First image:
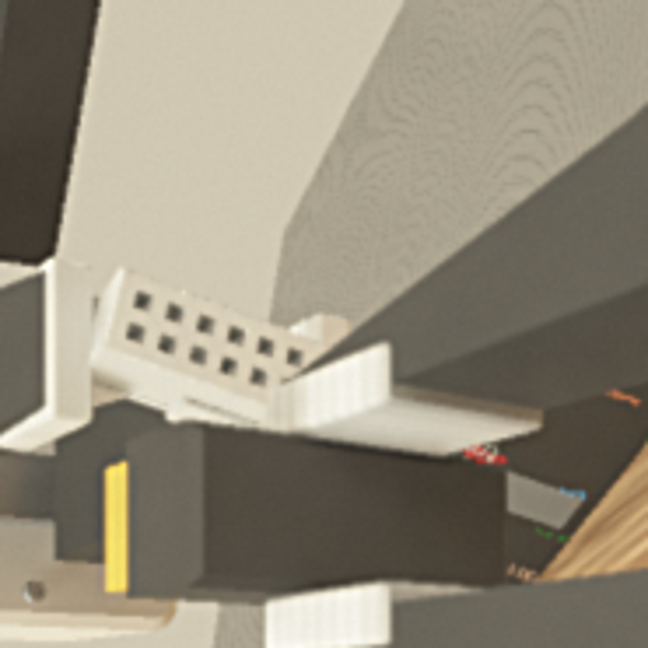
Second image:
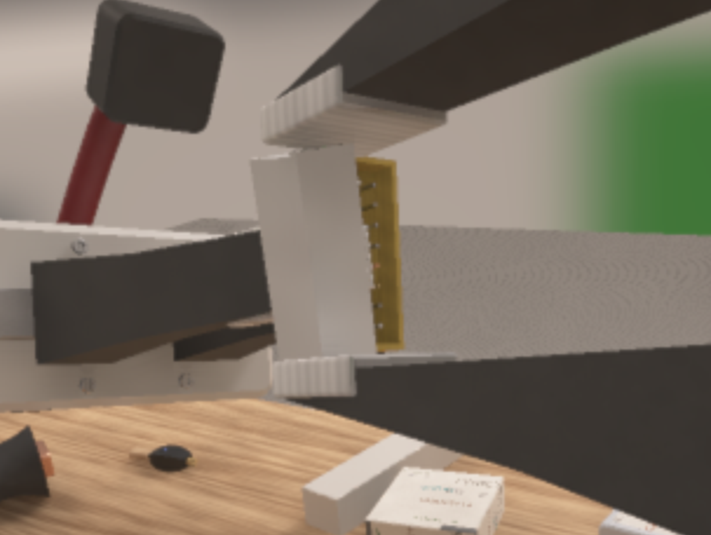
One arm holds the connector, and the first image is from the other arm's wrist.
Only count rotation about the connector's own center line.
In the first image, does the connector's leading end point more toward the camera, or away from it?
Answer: Toward

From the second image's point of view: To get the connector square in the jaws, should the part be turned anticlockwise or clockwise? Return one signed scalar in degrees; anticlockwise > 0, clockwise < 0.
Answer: -13.5
